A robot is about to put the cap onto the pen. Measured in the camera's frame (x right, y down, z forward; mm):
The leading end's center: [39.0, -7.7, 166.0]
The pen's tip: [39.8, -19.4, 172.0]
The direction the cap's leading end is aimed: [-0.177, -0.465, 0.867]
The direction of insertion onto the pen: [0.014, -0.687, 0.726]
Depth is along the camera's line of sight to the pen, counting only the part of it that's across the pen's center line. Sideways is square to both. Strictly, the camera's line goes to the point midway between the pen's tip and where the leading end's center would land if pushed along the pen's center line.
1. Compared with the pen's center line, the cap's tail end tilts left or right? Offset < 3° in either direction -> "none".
Right

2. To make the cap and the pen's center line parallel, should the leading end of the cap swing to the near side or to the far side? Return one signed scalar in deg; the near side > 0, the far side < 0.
11

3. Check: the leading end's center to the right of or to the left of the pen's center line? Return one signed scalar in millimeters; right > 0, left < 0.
-2.0

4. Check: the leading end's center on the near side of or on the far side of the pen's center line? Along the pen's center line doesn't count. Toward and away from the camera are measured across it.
Far side
